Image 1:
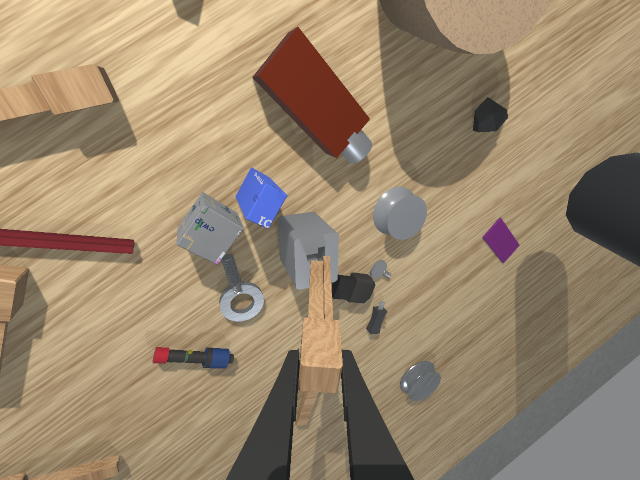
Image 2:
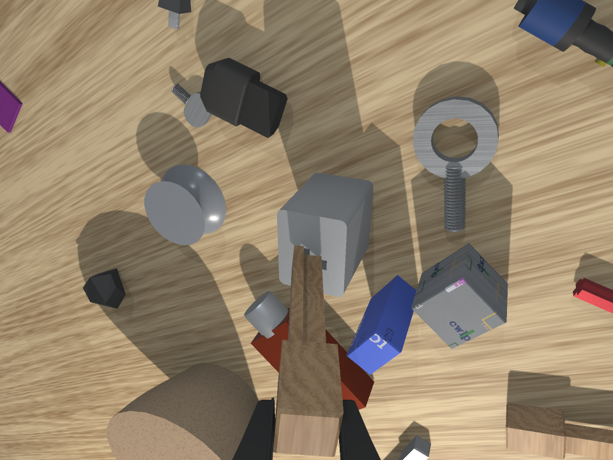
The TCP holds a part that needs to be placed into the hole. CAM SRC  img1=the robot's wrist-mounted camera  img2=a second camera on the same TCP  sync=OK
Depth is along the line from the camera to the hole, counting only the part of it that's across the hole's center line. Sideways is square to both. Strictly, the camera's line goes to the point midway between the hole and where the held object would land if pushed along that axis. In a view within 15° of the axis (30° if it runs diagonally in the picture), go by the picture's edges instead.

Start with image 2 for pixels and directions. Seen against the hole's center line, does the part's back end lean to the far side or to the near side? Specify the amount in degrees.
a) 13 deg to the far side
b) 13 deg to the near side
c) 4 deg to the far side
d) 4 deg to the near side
b
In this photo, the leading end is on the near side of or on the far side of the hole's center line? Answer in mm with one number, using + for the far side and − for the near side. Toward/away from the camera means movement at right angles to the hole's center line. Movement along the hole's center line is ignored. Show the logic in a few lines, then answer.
Image 2: leading end at [306, 257], hole at [312, 262]
Image 1: leading end at [319, 262], hole at [316, 256]
Let g be the gap along the axis, d the offset away from image 2's camera, and s the offset to the right in image 2
s ≈ -3.4 mm
In image 2 it looks -0.3 mm out along the axis: 0.63 g + 0.78 d + 0.01 s = -0.3
In image 1 it looks 5.1 mm out along the axis: 0.57 g - 0.4 d - 0.72 s = 5.1
Solving: g = 2.8 mm, d = -2.6 mm
=> -2.6
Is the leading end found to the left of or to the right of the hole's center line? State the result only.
left
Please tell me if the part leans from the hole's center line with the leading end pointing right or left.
left
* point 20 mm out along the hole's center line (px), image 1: [326, 270]
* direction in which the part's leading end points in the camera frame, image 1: [0.00, -0.46, 0.89]
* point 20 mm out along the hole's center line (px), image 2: [296, 286]
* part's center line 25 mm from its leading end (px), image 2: [306, 289]
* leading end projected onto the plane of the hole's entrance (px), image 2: [309, 254]
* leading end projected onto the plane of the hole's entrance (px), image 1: [318, 261]
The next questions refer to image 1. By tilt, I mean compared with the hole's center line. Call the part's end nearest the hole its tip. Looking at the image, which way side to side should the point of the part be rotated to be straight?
Left
